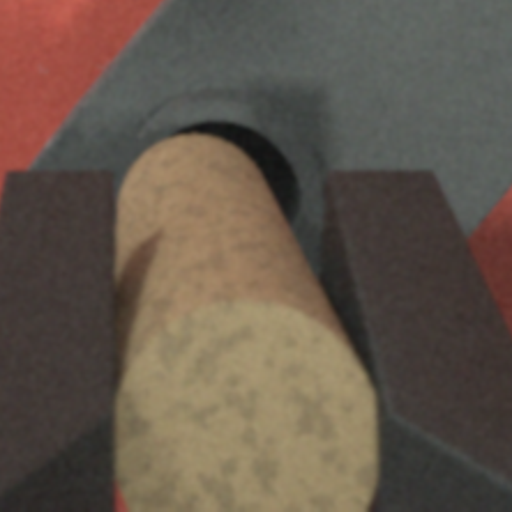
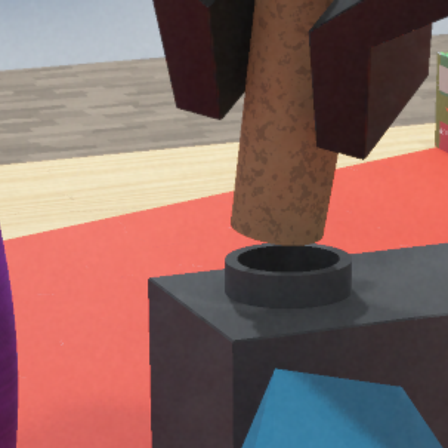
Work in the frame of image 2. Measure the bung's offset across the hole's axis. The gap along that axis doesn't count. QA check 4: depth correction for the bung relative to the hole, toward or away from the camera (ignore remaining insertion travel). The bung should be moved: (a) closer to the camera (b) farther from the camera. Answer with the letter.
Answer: a
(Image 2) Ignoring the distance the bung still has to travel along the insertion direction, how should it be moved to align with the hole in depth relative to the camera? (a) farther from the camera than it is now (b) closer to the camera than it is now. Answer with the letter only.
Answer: b
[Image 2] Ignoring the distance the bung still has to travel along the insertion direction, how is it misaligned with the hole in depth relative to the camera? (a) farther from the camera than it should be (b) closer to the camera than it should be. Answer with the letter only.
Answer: a
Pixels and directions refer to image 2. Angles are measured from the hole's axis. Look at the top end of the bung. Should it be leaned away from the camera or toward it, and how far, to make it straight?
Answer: Away from the camera, 4 degrees
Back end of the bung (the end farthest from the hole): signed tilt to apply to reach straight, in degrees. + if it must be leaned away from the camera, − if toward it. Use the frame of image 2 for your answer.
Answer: 4°
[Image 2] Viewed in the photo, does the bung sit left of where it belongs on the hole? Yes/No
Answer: Yes
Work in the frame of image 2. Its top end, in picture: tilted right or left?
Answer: right
